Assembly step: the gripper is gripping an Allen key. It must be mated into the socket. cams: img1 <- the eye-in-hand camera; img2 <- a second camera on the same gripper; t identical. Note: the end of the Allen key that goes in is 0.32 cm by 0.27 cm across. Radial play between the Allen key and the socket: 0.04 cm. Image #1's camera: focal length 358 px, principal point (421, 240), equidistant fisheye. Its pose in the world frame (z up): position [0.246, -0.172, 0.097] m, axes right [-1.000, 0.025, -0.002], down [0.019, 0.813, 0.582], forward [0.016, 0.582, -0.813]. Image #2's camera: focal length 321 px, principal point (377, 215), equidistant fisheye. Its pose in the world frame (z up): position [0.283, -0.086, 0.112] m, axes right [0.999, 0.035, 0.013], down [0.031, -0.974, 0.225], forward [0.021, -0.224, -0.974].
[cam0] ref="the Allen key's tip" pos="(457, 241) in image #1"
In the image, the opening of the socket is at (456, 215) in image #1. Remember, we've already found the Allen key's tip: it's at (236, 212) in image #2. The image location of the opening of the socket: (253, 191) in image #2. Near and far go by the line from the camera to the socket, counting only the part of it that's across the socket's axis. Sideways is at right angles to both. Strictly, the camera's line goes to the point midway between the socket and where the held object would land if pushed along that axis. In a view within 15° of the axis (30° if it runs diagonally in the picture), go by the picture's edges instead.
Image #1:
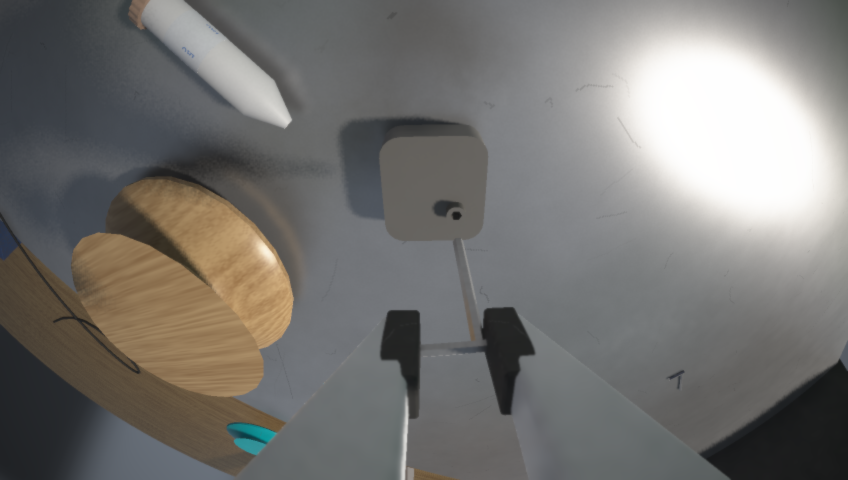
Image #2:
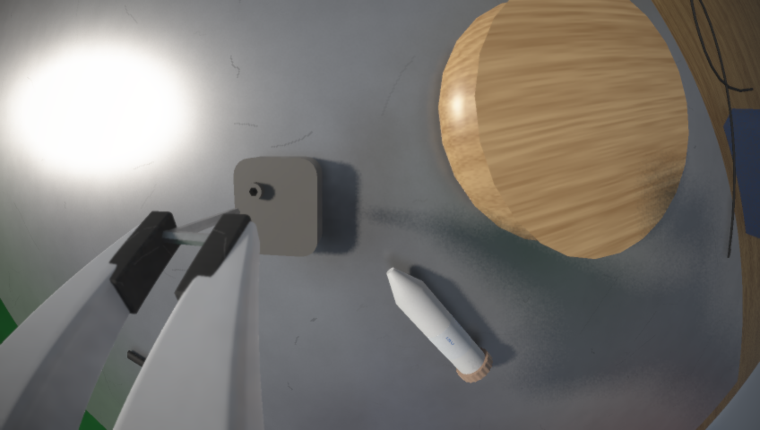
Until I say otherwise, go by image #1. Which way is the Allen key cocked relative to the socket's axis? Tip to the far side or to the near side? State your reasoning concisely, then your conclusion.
If it were straight, the Allen key would be seen about 36° from end-on
It's seen about 40° from end-on
Its tail end leans 40 - 36 = 4° to the far side, so its tip points to the near side
Answer: Near side
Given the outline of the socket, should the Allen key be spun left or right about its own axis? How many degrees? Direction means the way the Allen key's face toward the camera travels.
Hard to tell from this view: somewhere between 8 degrees left and 22 degrees right. I'd look again from closer, or from another side.
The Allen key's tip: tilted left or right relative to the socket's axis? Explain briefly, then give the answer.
Tip at (457, 241)
30 mm back along its center line: (474, 320)
If it were straight, that would be at (467, 316)
The difference has a component of 5.9 px right
At about 4.25 px/mm, that's 5.9 / 4.25 = 1.4 mm
Its tail end leans asin(1.4 / 30) = 3° that way, so its tip points left
Answer: Left
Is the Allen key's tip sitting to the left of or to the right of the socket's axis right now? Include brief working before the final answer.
Tip at (457, 241), socket at (456, 215)
Gap along the axis ≈ 20.4 mm
Pushed straight in, it lands at (452, 206)
Its miss has a component of 2.0 px left
Scale that way ≈ 2.88 px/mm
Offset = 2.0 / 2.88 = 0.7 mm
Answer: Left
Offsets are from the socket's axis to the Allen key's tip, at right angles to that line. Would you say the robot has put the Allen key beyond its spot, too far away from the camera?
No
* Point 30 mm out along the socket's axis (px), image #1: (464, 271)
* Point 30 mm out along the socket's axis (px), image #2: (220, 206)
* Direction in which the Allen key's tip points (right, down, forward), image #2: [0.04, -0.17, 0.99]
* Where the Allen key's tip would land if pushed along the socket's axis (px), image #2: (256, 201)
